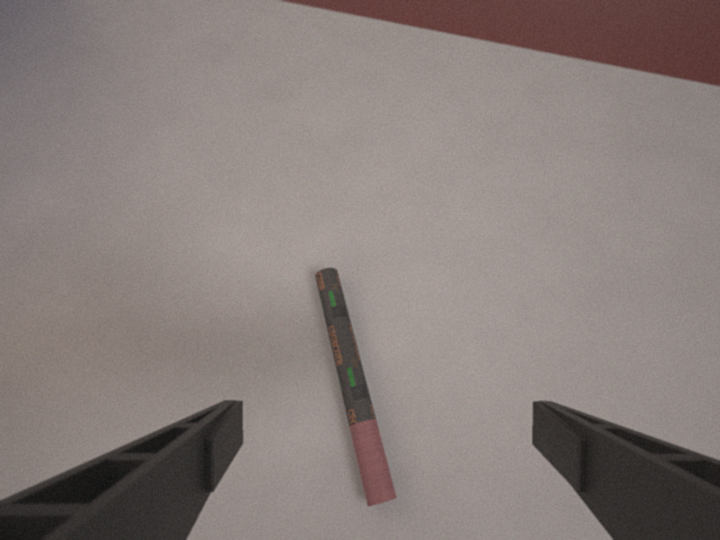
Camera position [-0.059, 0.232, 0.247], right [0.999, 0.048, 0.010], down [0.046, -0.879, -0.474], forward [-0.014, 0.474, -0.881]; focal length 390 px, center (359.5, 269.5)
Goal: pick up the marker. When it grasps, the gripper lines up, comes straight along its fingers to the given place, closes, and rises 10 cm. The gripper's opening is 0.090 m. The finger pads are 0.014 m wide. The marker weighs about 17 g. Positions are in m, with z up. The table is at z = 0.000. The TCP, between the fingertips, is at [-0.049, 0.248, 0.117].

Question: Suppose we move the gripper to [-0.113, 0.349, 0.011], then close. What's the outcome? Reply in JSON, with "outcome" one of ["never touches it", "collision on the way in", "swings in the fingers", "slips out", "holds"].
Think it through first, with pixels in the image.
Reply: Open fingertips: [218, 278] and [351, 278]
Their height above the table: 0.011 m
Way in: clear.
The fingers overlap it by 0.010 m from their tips.
They meet a corner or a slope.
That's too steep for friction to hold.
Answer: {"outcome": "slips out"}

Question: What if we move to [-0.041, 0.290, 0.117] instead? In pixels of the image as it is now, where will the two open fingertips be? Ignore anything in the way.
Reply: [289, 300] and [536, 301]

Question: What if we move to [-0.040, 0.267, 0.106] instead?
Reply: [288, 370] and [538, 371]
